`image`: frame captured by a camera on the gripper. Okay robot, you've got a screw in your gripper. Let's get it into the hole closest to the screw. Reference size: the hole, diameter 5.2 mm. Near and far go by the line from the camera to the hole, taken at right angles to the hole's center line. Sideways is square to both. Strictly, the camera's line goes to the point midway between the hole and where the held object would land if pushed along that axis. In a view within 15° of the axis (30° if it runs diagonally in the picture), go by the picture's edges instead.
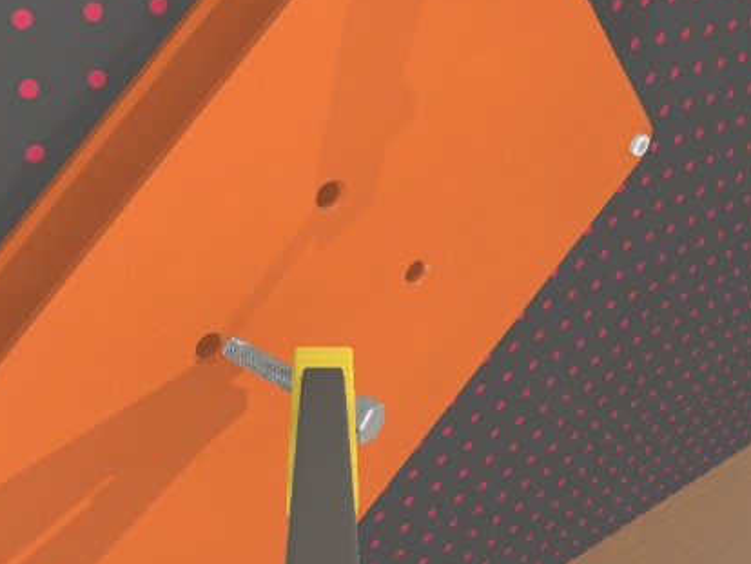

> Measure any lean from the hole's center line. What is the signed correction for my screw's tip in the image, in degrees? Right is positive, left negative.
14°
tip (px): (230, 346)
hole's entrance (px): (211, 348)
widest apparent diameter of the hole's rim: 30 px
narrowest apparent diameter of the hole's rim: 21 px
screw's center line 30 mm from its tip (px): (368, 422)
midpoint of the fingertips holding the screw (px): (322, 384)
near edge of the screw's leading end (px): (226, 341)
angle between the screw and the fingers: 51 degrees
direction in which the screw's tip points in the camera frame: [-0.78, -0.32, 0.54]
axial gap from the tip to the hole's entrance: 1.7 mm
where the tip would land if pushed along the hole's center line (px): (225, 341)
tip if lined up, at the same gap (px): (216, 353)
